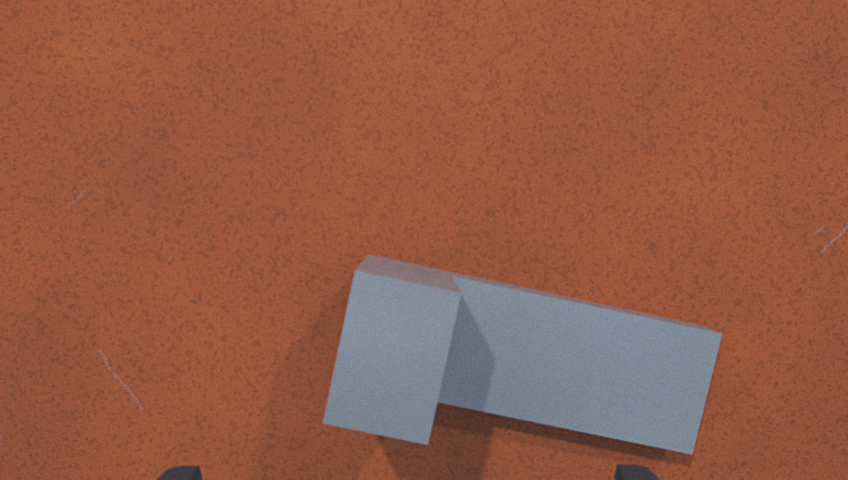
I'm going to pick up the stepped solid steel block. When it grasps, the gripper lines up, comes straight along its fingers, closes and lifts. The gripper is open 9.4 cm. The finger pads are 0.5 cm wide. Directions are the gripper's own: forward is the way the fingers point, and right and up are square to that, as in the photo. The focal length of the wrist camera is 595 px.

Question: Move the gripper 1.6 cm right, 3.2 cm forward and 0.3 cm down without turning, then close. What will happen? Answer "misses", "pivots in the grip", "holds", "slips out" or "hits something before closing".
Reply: holds
